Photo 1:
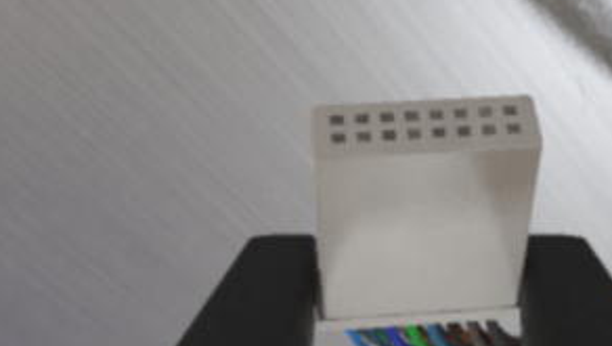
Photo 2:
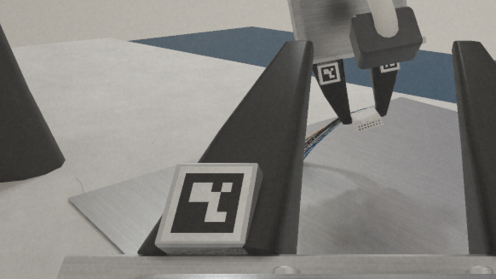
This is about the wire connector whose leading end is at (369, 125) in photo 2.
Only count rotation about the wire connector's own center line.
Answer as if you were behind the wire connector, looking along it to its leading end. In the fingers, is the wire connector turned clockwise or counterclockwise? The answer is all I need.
clockwise
